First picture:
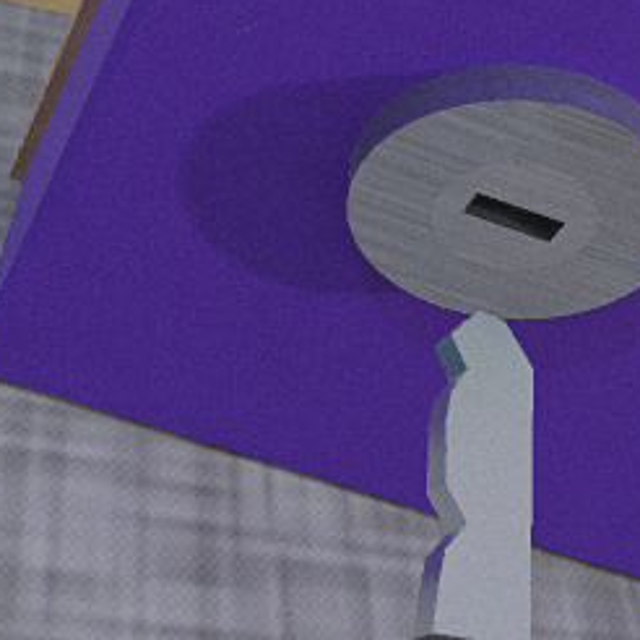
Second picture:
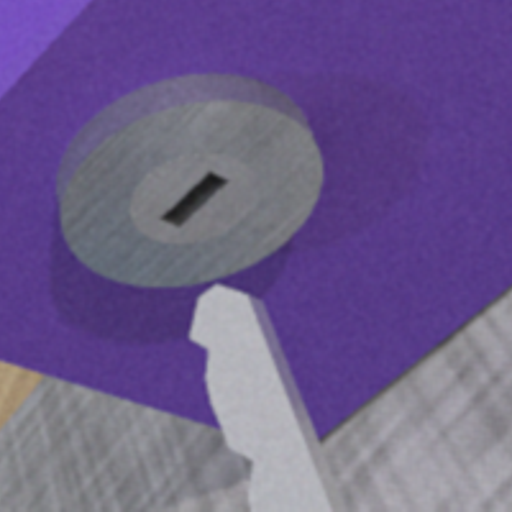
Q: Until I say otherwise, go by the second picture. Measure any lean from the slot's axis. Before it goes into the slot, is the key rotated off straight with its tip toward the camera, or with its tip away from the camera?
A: It's rotated with its tip toward the camera.

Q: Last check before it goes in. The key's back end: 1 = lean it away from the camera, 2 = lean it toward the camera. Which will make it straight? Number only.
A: 2

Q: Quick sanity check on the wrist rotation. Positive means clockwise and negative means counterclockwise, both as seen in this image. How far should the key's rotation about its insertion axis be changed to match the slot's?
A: -8°

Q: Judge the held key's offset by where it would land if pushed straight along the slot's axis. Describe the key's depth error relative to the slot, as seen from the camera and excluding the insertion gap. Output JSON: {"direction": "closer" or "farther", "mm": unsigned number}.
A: {"direction": "farther", "mm": 2.8}

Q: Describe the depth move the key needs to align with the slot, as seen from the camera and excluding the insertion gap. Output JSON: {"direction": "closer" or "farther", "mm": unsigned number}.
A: {"direction": "closer", "mm": 2.8}

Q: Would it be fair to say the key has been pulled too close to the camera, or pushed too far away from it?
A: pushed

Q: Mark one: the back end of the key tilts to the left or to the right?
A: right

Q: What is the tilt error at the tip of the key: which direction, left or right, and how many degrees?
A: Left, 4°
